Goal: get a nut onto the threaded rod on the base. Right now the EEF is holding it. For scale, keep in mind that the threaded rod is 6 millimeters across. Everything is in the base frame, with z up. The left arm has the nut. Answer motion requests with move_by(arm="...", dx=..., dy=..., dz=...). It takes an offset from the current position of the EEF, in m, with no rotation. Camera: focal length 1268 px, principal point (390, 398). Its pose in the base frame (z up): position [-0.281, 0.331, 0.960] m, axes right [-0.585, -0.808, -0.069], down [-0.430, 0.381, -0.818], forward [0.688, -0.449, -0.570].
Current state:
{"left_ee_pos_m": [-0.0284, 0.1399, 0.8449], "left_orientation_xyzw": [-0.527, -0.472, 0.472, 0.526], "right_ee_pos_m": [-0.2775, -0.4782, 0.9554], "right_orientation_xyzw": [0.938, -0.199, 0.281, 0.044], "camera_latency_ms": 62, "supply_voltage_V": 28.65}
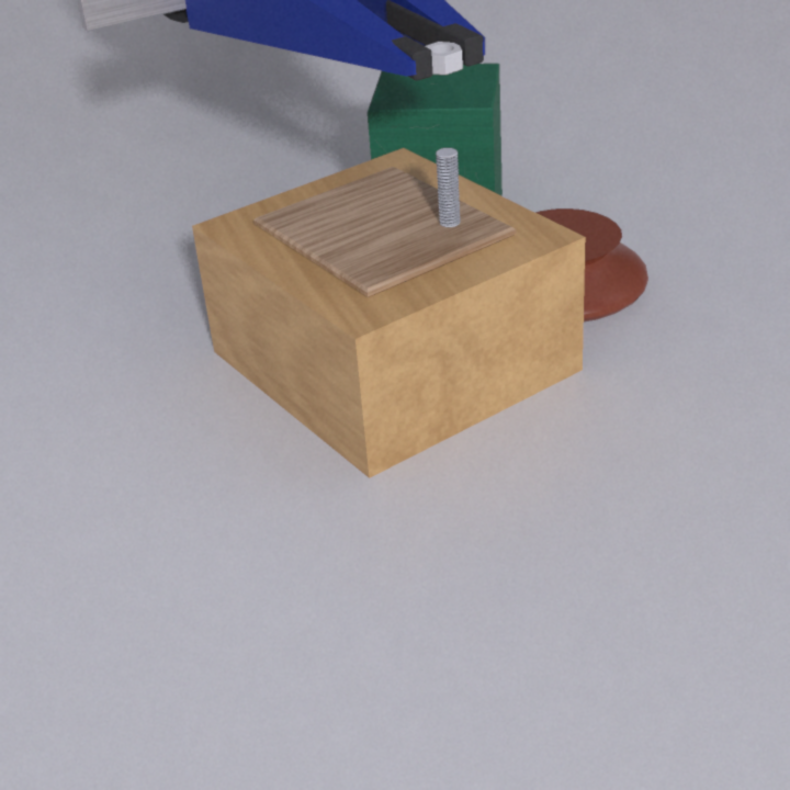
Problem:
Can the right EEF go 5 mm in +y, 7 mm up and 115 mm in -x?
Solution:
move_by(arm="right", dx=-0.1150, dy=0.0050, dz=0.0070)

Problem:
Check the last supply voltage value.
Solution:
28.65 V

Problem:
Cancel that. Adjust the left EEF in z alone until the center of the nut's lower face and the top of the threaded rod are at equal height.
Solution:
move_by(arm="left", dx=0.0000, dy=0.0000, dz=-0.0236)
